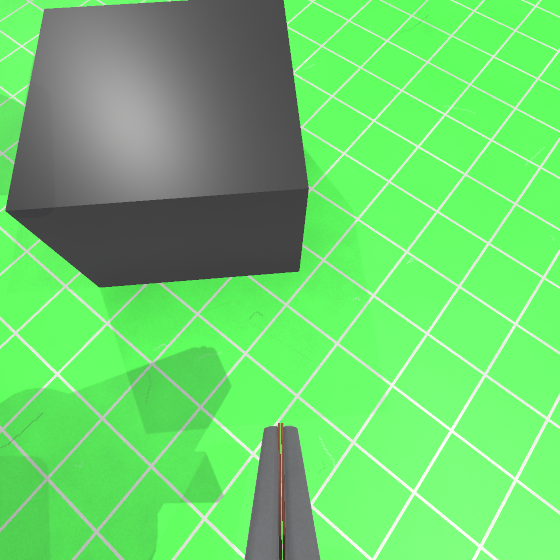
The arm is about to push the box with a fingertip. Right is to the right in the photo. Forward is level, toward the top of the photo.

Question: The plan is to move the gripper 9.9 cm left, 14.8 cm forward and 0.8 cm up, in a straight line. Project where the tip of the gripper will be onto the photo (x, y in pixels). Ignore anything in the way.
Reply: (53, 71)

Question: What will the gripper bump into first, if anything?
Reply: The box

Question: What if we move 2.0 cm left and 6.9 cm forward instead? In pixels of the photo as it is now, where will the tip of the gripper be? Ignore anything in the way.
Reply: (229, 243)

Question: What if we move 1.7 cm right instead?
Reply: (335, 438)

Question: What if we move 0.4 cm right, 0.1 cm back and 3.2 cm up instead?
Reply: (297, 444)

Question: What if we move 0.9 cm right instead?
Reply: (310, 438)

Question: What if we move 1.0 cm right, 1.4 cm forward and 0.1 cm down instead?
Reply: (311, 392)
